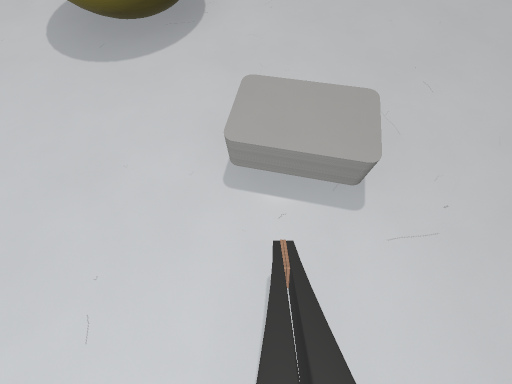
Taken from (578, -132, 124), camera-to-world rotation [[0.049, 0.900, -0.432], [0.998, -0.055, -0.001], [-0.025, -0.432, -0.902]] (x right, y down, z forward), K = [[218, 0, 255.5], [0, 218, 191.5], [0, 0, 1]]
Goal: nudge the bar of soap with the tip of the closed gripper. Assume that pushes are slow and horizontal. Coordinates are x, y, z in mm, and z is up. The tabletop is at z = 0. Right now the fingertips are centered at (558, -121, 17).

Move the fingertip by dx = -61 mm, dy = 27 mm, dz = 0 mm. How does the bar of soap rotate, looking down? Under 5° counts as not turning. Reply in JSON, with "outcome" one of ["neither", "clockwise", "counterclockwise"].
{"outcome": "counterclockwise"}
